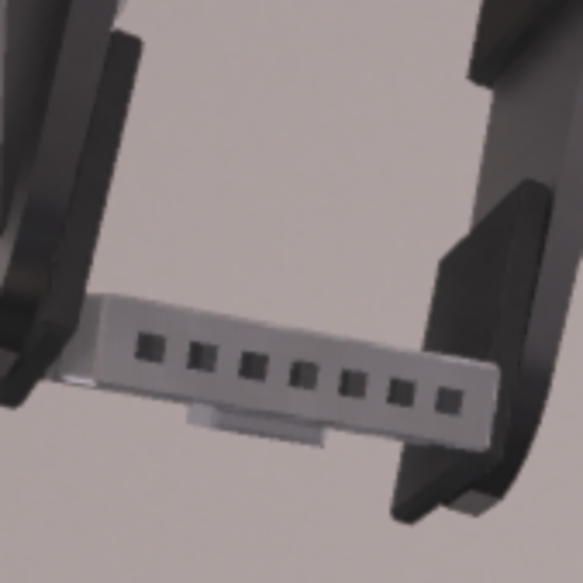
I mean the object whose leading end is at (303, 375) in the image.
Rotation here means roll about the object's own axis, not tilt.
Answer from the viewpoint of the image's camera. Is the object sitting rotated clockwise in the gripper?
No
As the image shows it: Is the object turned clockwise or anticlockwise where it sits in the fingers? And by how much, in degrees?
7 degrees anticlockwise
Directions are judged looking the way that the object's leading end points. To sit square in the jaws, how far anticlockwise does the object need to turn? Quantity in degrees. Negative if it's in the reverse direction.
+7
